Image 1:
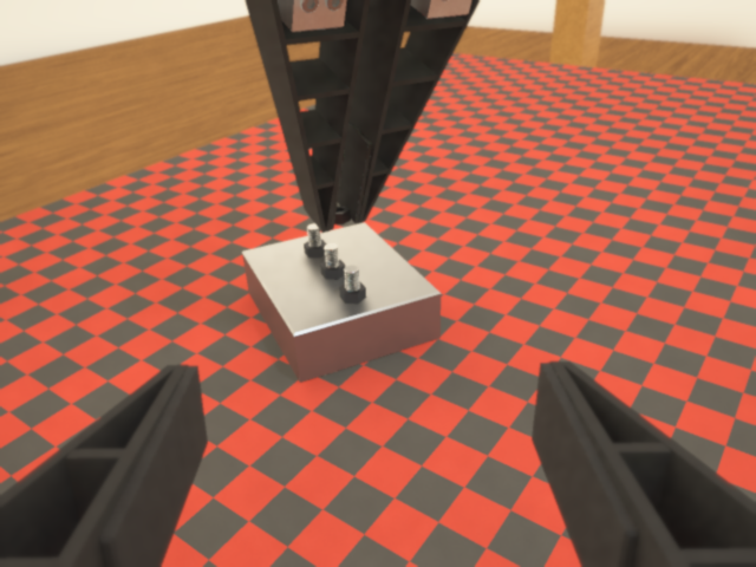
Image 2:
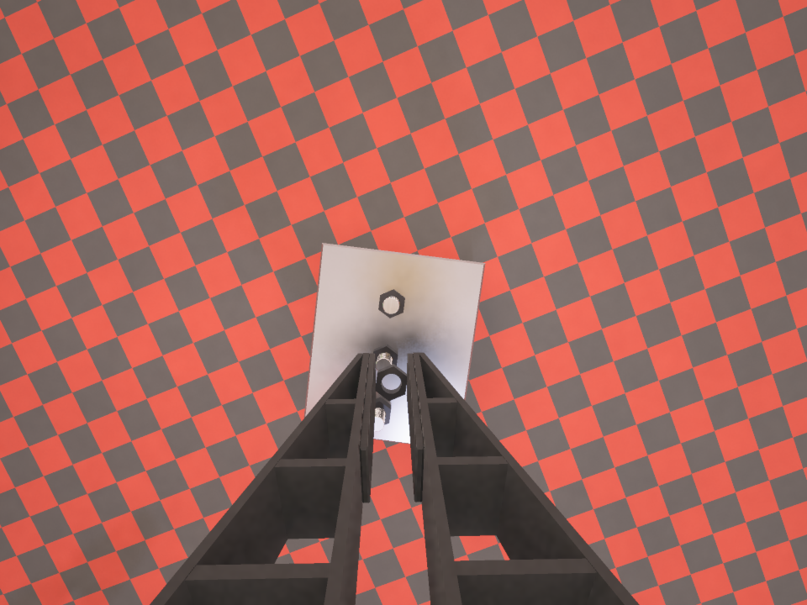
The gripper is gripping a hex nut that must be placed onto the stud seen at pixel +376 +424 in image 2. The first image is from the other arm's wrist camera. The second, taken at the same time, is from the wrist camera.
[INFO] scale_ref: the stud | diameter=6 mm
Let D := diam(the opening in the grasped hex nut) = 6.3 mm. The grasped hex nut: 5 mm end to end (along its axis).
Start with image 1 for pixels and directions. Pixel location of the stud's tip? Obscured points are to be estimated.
[351, 268]
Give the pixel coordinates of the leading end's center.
[337, 221]
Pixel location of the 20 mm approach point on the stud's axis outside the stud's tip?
[348, 223]
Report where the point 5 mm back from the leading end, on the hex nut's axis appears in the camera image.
[336, 210]
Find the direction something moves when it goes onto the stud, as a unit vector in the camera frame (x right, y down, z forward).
[0.04, 0.86, 0.52]
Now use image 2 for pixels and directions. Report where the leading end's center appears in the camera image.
[391, 380]
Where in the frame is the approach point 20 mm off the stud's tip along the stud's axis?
[371, 451]
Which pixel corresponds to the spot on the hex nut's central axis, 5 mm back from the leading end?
[391, 383]
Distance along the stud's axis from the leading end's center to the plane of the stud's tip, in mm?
11.5 mm
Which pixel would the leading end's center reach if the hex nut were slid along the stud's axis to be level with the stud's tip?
[392, 370]
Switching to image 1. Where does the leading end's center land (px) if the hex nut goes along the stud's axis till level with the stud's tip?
[339, 245]
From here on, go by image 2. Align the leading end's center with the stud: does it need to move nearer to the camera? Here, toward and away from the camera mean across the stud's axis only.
No
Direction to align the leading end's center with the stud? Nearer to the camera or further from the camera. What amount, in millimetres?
Further, 20.7 mm
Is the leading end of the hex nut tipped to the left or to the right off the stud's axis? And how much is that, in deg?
Left, 1 degree
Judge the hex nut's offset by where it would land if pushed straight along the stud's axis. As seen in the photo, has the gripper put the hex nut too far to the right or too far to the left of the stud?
It has put it too far to the right.
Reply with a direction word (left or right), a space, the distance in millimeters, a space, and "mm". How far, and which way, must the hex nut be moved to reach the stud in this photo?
left 2.8 mm
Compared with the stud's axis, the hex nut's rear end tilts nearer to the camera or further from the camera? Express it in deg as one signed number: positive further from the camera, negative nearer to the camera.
-5
